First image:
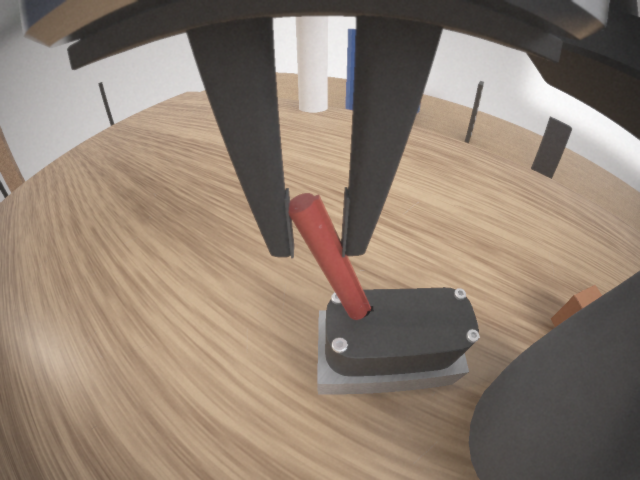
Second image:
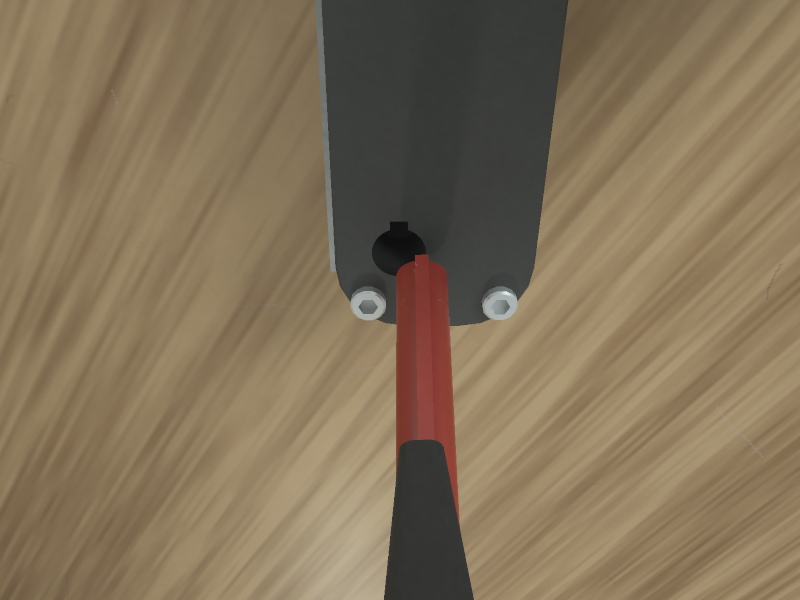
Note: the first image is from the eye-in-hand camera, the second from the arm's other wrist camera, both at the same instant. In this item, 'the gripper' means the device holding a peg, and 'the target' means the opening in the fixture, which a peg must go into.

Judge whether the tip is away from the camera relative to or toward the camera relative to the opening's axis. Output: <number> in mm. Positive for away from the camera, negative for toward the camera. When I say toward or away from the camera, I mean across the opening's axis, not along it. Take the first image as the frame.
-4.1
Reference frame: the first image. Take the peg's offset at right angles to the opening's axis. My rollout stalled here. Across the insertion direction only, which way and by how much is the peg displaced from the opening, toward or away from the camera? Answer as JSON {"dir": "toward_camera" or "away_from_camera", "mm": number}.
{"dir": "toward_camera", "mm": 4.1}
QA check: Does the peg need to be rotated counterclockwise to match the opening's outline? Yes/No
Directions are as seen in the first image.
No
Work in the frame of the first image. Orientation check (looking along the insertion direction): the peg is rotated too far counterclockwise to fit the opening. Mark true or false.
True
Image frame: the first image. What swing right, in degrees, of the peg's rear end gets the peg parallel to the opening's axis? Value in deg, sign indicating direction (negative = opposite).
20
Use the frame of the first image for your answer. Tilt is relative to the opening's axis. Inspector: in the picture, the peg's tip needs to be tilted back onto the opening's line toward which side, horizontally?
Left
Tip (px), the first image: (357, 311)
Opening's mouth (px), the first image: (360, 308)
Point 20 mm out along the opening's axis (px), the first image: (366, 281)
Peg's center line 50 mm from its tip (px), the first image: (312, 225)
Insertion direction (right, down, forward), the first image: [0.01, 0.71, 0.70]
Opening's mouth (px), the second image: (398, 252)
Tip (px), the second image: (421, 276)
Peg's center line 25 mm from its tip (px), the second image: (425, 413)
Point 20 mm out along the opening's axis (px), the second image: (399, 320)
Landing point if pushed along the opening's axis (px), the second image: (420, 262)
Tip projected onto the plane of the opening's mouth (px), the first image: (356, 316)
